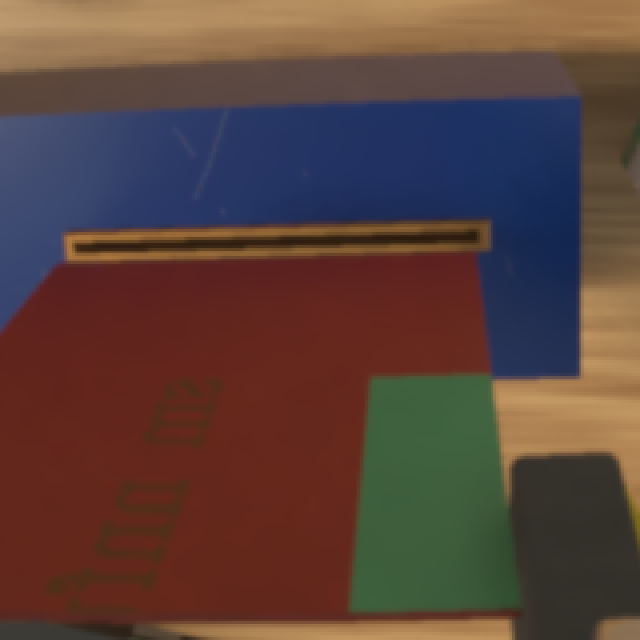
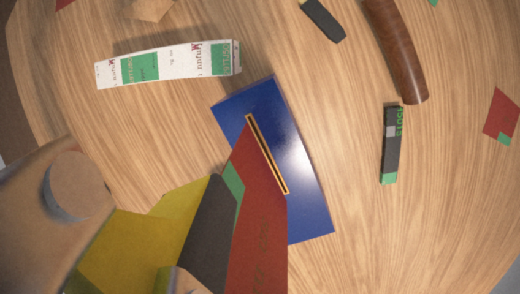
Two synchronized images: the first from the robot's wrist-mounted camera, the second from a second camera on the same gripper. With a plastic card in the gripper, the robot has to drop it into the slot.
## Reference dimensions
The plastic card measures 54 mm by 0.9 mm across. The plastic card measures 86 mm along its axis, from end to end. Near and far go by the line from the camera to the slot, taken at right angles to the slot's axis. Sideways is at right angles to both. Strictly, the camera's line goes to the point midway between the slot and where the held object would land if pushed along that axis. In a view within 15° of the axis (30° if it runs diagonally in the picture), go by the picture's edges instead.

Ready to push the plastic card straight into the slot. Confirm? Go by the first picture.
Yes. It's lined up and straight, so push it straight in.
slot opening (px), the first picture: [272, 242]
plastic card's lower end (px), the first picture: [262, 260]
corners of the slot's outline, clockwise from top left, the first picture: [75, 241], [476, 229], [476, 243], [76, 254]
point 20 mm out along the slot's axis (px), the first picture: [255, 289]
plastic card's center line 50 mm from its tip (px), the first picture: [205, 417]
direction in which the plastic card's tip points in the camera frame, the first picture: [0.01, -0.28, 0.96]
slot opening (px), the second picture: [269, 157]
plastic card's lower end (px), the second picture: [268, 165]
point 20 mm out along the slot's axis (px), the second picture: [267, 175]
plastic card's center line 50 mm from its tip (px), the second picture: [260, 232]
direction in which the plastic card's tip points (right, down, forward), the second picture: [0.09, -0.40, 0.91]
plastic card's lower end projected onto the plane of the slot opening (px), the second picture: [269, 158]
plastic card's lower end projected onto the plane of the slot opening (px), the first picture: [270, 241]
